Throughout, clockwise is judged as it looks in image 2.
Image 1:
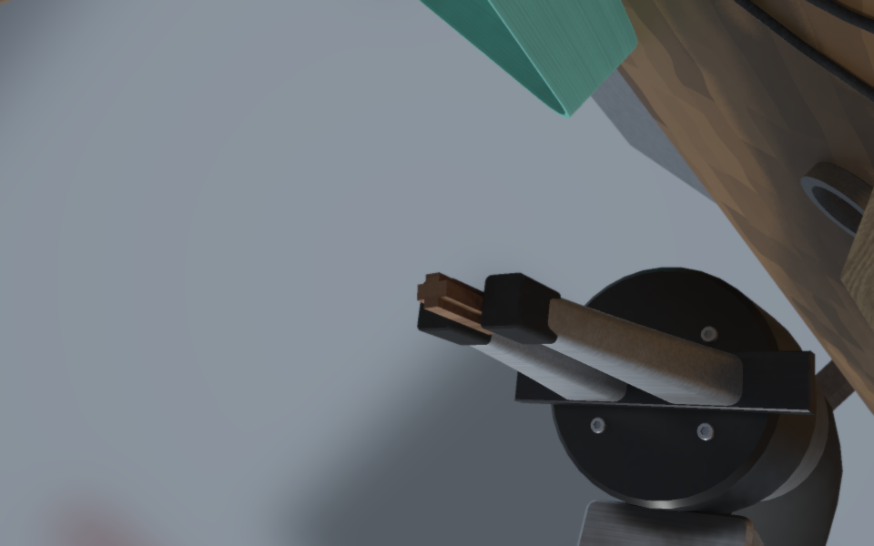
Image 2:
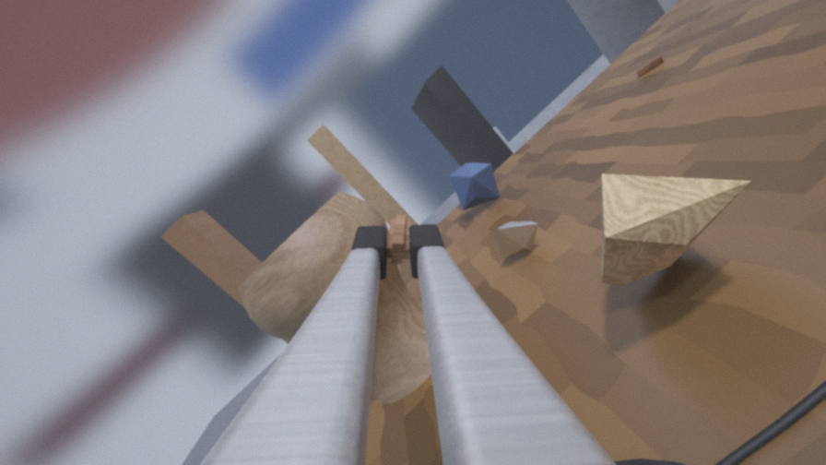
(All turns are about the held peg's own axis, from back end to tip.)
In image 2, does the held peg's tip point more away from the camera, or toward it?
Away
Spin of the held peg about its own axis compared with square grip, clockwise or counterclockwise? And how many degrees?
Clockwise, 5°
